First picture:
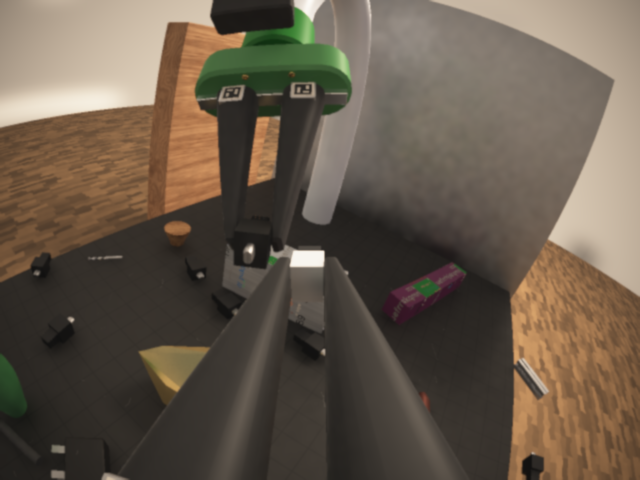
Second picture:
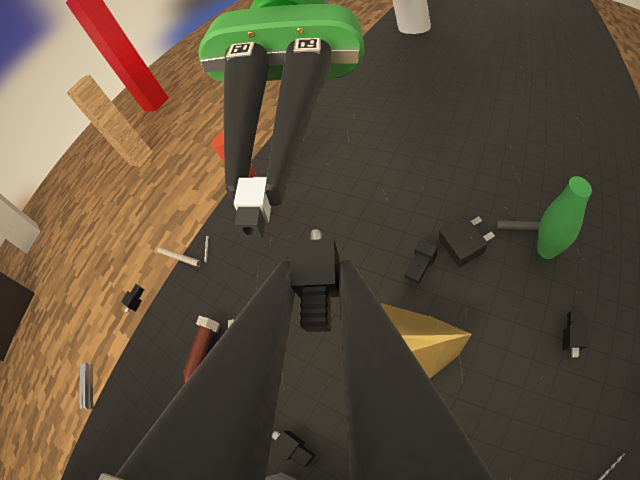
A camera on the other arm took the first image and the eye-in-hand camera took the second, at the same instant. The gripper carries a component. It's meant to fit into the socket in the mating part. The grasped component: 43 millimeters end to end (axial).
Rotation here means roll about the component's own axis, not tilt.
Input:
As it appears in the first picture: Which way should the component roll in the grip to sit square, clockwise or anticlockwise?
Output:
Anticlockwise

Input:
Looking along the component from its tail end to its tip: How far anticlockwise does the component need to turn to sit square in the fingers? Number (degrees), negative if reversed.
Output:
-8

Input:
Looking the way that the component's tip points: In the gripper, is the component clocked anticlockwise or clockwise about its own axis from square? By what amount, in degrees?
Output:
Anticlockwise, 8°

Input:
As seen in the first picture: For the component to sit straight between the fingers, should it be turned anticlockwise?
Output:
Yes

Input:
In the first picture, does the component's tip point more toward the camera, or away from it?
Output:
Toward
